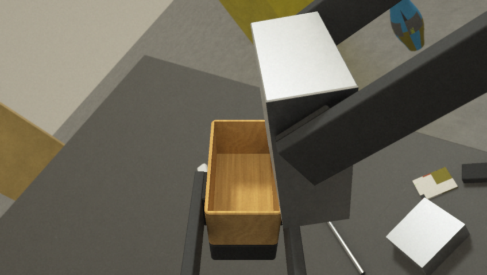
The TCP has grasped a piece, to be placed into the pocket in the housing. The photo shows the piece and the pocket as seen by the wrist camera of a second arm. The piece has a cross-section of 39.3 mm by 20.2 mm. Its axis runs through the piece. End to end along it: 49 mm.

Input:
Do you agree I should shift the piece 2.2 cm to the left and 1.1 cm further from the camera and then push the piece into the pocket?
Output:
Not yet. Swing the piece's rear end 9° to the right and 4° nearer to the camera, pivoting on its leading end. Turn it 4° clockwise, as seen from its rear end. Then make that move, and push it straight in.
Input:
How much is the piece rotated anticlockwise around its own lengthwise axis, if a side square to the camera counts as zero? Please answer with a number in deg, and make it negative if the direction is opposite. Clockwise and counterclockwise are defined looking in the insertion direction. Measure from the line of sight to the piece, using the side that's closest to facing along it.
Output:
8
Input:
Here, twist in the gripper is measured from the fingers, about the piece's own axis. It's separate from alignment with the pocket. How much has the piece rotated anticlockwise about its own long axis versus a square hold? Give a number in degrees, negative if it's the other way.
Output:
0
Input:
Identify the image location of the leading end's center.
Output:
(303, 176)
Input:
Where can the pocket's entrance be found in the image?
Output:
(243, 161)
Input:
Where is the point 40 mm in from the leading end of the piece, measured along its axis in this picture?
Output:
(297, 79)
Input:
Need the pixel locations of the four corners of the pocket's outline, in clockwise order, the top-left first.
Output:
(214, 121), (272, 121), (279, 210), (207, 210)
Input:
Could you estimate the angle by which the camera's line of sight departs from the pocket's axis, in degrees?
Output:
39°
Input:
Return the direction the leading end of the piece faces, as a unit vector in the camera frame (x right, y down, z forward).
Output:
[0.15, 0.73, 0.67]
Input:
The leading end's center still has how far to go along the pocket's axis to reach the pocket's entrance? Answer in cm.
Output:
0.8 cm
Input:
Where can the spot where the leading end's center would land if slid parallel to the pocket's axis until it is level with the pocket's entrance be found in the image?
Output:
(301, 190)
